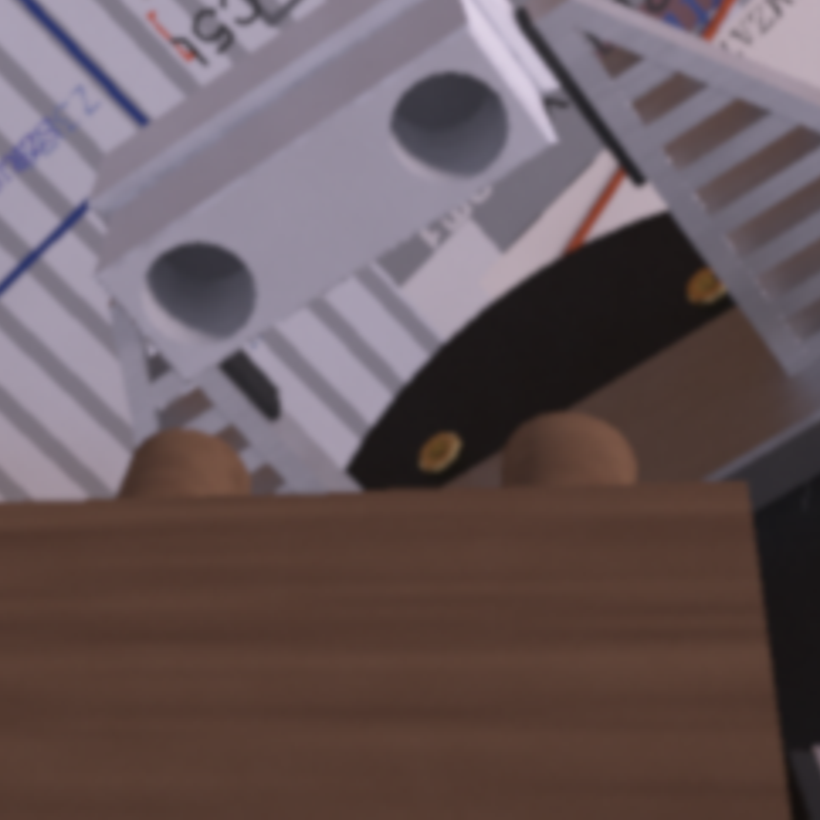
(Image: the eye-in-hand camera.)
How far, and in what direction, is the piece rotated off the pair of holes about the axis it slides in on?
26 degrees clockwise
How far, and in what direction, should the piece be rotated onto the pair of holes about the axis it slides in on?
26 degrees counterclockwise
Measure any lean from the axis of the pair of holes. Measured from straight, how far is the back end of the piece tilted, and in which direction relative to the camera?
6°, away from the camera
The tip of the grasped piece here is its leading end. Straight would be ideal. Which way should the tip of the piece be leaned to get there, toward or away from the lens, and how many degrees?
Away from the lens, 6°
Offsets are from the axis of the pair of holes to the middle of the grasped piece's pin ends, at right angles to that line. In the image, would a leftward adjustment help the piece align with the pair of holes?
Yes
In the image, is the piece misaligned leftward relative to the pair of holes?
No
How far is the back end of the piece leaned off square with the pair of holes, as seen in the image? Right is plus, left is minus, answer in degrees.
-10°
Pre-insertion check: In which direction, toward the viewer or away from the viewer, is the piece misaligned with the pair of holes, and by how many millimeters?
Away from the viewer, 5.0 mm
